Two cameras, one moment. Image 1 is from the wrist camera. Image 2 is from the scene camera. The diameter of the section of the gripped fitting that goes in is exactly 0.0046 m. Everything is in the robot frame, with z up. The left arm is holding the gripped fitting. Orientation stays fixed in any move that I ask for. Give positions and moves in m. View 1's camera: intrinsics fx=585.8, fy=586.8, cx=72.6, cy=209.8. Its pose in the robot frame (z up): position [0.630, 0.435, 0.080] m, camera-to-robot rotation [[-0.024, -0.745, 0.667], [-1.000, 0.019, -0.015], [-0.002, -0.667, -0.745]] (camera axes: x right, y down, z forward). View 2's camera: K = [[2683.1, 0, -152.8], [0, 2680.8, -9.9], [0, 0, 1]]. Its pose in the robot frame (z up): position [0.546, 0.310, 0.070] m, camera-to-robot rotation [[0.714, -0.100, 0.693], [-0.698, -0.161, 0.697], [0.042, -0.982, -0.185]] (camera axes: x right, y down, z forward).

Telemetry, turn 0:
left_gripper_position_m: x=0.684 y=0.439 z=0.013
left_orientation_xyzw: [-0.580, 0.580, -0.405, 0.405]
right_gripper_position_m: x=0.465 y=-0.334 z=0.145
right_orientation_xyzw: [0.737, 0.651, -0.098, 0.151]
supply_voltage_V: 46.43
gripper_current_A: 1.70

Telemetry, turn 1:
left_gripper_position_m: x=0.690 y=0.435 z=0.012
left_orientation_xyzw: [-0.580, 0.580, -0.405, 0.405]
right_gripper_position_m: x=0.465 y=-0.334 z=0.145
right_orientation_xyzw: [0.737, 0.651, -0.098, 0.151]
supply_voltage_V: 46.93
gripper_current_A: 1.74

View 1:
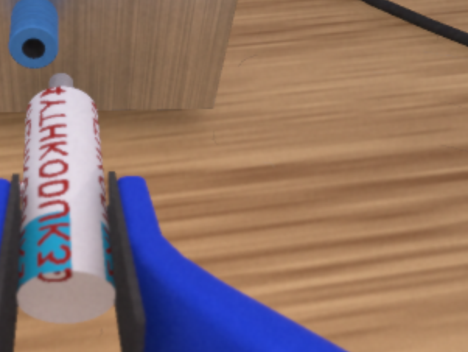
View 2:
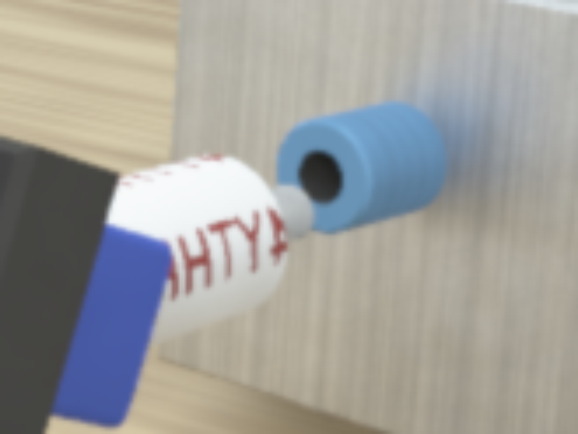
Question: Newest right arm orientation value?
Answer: [0.737, 0.651, -0.098, 0.151]

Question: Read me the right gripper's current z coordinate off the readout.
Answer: 0.145

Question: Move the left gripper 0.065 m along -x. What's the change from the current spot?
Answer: x=-0.065 y=0.000 z=0.000

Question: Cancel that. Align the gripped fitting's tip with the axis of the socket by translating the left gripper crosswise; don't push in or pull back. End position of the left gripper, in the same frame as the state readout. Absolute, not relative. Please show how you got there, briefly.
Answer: Now at x=0.690 y=0.435 z=0.012
Move by x=0.000 y=0.005 z=0.000
x: 0.690 + 0.000 = 0.690
y: 0.435 + 0.005 = 0.440
z: 0.012 + 0.000 = 0.012
Answer: x=0.690 y=0.440 z=0.012
